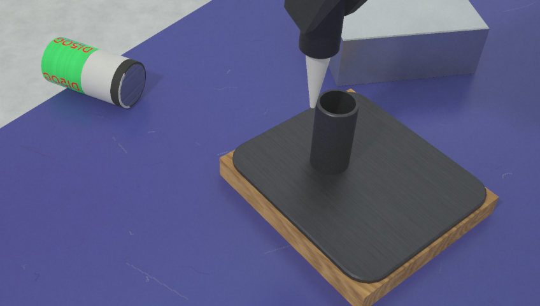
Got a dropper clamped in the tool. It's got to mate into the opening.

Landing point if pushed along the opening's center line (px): (312, 109)
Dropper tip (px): (312, 106)
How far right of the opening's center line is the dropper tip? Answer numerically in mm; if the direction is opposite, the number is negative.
-11
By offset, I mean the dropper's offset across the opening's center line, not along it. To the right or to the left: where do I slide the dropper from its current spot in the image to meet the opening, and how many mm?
To the right, 11 mm
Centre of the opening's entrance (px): (337, 102)
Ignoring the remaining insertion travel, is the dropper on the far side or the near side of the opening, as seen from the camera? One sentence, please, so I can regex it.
It is on the near side.
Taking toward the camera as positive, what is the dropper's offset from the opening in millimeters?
7 mm
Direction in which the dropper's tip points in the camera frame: [-0.04, 0.71, 0.71]
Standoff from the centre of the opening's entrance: 2 mm
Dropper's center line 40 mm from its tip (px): (321, 27)
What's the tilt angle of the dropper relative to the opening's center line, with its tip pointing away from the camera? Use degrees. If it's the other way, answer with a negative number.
0
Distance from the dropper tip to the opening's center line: 13 mm
